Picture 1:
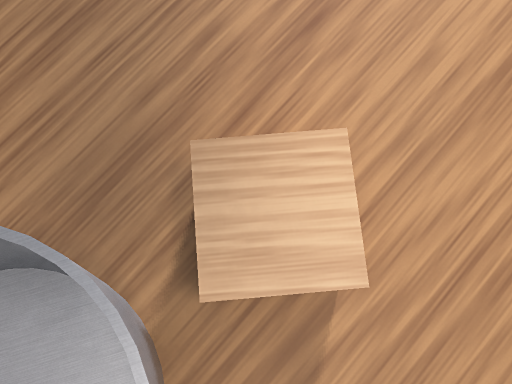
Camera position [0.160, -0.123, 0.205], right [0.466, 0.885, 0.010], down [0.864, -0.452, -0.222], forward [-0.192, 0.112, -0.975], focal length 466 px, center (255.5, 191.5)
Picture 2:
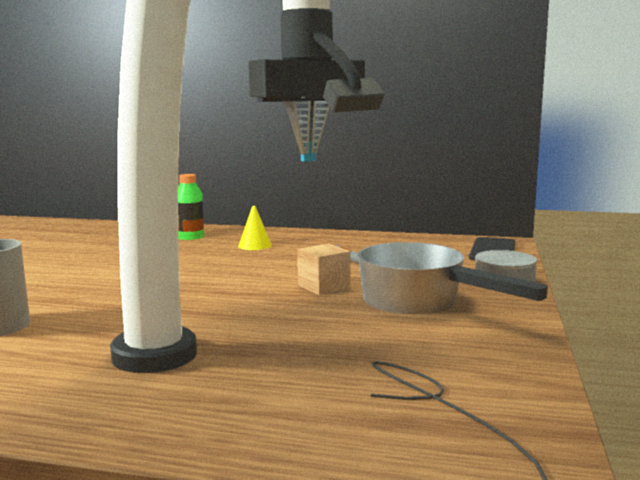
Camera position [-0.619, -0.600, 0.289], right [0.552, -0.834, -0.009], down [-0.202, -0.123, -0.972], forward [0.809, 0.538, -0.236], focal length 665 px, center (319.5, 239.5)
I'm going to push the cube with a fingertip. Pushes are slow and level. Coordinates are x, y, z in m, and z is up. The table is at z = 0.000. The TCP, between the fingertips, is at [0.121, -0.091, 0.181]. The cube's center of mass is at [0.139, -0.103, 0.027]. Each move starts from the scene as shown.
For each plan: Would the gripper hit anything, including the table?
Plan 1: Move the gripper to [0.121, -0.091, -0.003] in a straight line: Yes
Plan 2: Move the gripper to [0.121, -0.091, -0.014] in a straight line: Yes
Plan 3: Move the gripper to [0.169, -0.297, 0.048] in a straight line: Yes
